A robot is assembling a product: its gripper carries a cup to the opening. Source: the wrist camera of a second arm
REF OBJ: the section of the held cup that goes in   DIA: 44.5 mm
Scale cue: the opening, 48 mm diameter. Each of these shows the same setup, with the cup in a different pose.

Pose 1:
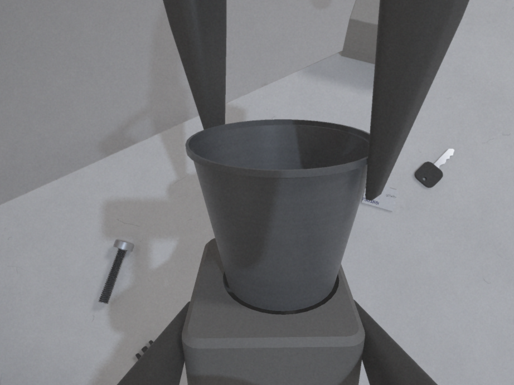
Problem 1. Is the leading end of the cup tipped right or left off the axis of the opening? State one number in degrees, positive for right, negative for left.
0
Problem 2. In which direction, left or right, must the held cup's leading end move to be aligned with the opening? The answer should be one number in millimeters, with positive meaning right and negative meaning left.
0.0
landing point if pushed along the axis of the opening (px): (280, 275)
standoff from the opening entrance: 0.2 mm

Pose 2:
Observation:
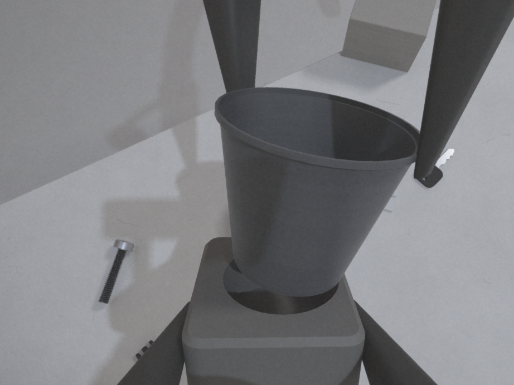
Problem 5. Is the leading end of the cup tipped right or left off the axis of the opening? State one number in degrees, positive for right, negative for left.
-9
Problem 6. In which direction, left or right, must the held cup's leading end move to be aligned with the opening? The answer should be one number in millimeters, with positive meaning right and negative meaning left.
-3.0
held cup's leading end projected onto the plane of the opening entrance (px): (287, 277)
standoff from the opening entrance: 10.6 mm

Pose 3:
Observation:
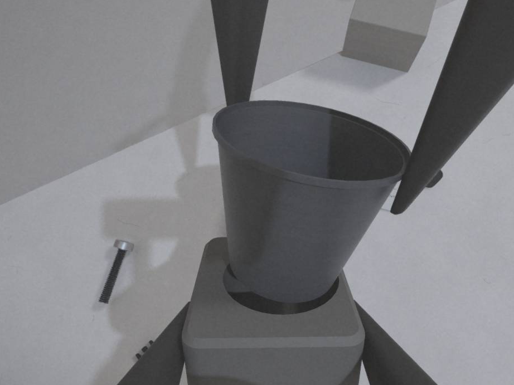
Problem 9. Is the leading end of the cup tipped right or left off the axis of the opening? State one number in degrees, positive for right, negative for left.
-10
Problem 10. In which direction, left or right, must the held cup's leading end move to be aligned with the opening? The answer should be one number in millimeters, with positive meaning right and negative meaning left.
-0.7
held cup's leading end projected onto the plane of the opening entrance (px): (282, 271)
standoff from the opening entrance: 4.7 mm

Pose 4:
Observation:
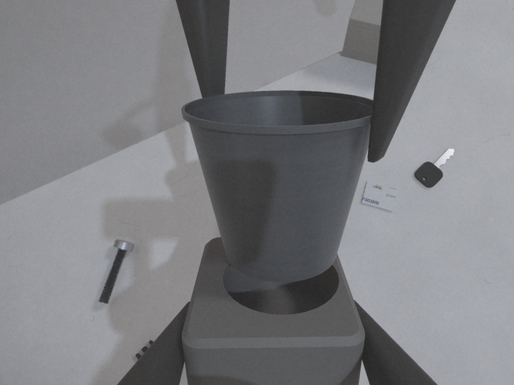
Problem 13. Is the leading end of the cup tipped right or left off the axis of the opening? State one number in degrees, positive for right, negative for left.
0
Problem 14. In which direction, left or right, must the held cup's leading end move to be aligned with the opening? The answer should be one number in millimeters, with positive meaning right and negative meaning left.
+0.1
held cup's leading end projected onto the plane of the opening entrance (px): (280, 273)
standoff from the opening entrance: 12.2 mm

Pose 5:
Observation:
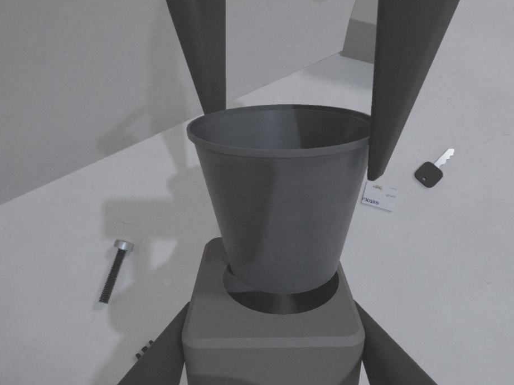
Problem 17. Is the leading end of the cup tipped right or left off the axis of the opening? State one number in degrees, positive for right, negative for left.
+1
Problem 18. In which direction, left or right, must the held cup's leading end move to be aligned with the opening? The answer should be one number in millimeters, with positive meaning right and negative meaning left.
-1.1
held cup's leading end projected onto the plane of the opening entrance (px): (283, 270)
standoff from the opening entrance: 5.7 mm

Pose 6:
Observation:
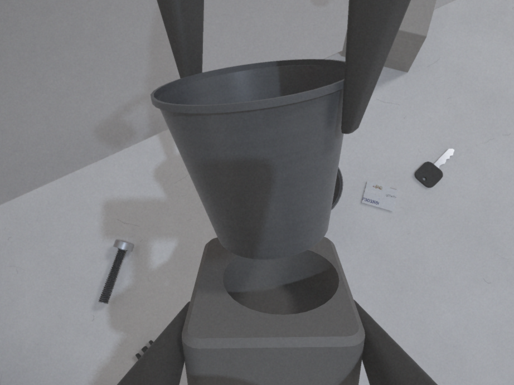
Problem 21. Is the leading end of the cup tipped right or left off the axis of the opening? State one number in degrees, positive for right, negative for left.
+6
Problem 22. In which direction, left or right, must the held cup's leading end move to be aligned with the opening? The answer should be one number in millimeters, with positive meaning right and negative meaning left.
+3.4
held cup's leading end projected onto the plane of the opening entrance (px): (272, 270)
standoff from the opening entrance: 21.5 mm
